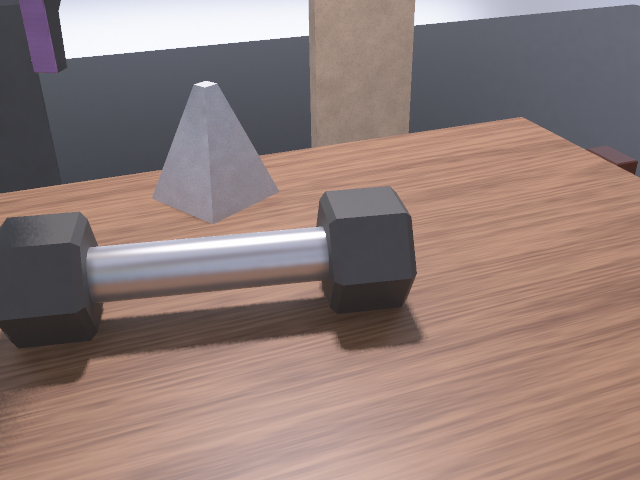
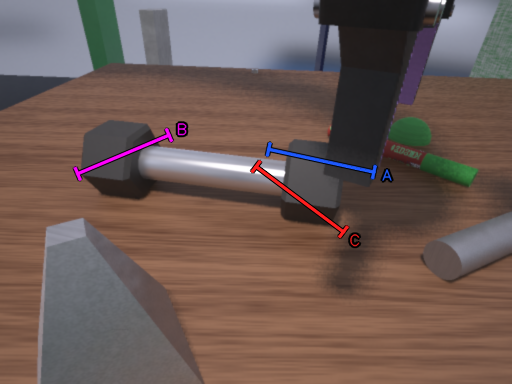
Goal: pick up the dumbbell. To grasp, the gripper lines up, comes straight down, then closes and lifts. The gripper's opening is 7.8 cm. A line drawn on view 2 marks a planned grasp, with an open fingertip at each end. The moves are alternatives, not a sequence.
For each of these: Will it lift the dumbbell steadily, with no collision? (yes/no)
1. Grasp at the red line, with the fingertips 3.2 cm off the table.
no
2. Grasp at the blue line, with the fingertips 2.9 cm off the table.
no
